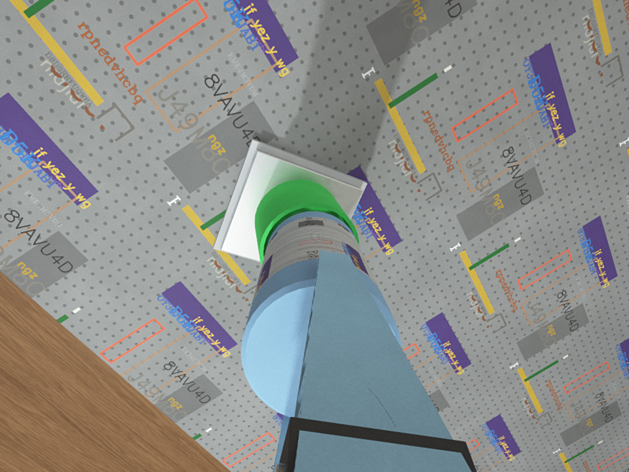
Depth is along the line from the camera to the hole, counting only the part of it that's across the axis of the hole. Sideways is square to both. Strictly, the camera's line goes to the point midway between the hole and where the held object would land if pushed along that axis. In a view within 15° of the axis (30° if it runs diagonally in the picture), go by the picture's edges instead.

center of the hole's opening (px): (310, 251)
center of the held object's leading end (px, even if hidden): (312, 256)
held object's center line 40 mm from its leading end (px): (314, 276)
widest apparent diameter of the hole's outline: 93 px
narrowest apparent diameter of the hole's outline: 83 px
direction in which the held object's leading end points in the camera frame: [-0.03, -0.25, 0.97]
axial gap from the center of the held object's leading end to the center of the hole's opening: 8 mm
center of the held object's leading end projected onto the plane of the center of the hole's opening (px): (310, 250)

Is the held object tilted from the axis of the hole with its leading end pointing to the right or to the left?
right

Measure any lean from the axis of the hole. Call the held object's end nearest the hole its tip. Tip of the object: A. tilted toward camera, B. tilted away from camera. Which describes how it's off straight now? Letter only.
B
